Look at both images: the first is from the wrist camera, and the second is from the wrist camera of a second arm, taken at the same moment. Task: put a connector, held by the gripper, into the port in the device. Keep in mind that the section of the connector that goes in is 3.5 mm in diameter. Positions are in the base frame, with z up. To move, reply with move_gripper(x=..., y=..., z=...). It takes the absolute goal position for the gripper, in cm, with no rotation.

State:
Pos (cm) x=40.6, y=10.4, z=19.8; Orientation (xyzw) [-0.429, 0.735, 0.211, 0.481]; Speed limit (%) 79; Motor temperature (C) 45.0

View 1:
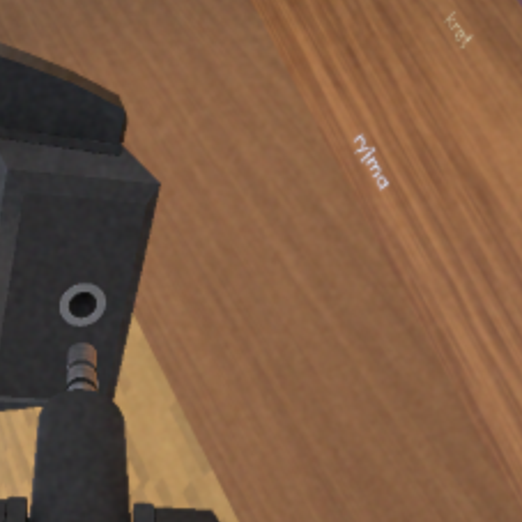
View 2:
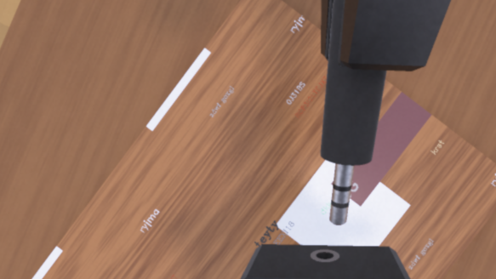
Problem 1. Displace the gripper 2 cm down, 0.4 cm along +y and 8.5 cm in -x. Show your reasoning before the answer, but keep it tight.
Now at x=40.6, y=10.4, z=19.8
Move by x=-8.5, y=0.4, z=-2.0
x: 40.6 - 8.5 = 32.1
y: 10.4 + 0.4 = 10.8
z: 19.8 - 2.0 = 17.8
Final answer: move_gripper(x=32.1, y=10.8, z=17.8)
